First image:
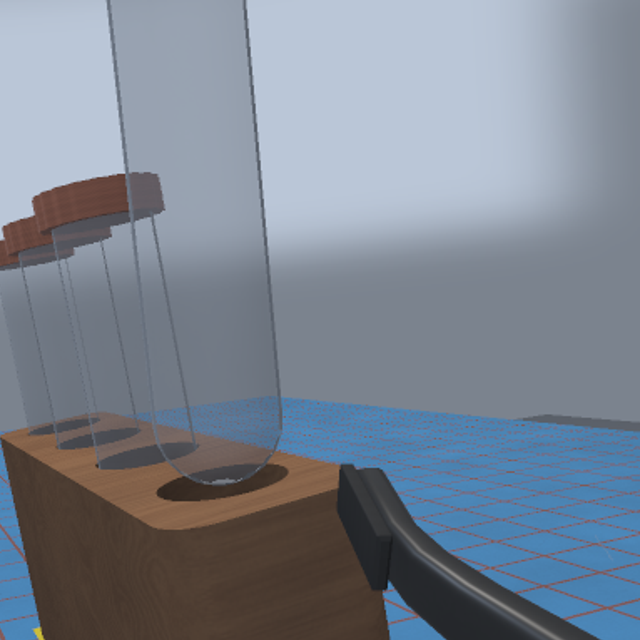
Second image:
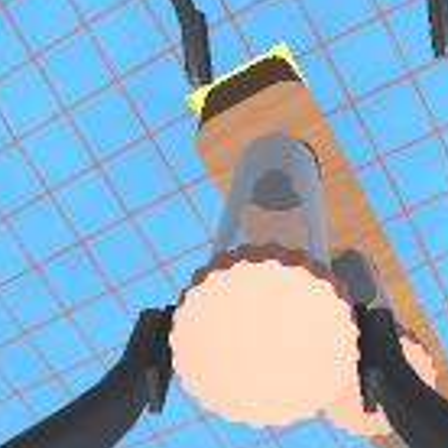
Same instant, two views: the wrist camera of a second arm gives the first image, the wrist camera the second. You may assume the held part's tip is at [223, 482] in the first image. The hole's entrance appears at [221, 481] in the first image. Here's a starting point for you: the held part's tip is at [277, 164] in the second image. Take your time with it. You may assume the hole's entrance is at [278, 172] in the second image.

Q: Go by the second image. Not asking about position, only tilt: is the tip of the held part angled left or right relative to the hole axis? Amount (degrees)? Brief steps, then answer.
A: Tip at [277, 164]
50 mm back along its center line: [273, 216]
If it were straight, that would be at [290, 215]
The difference has a component of 16.5 px left
At about 4.14 px/mm, that's 16.5 / 4.14 = 4.0 mm
Its rear end leans asin(4.0 / 50) = 5° that way, so its tip points right
=> Right, 5 deg
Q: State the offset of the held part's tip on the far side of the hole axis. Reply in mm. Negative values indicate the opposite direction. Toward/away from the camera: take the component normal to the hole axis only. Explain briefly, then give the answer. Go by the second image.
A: The second image: tip at [277, 164], hole at [278, 172]
The first image: tip at [223, 482], hole at [221, 481]
Let g be the gap along the axis, d the offset away from the second image's camera, and s the offset to the right in the second image
s ≈ 0.1 mm
In the second image it looks -2.3 mm out along the axis: 0.26 g + 0.96 d = -2.3
In the first image it looks -0.2 mm out along the axis: 0.97 g + 0.23 d - 0.03 s = -0.2
Solving: g = 0.4 mm, d = -2.5 mm
=> -2.5
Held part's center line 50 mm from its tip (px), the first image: [196, 212]
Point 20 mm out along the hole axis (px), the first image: [202, 379]
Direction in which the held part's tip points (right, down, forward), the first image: [0.11, 0.99, 0.13]
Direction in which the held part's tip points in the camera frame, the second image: [0.01, -0.35, 0.94]
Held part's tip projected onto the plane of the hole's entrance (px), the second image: [277, 164]
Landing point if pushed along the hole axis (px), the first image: [223, 484]
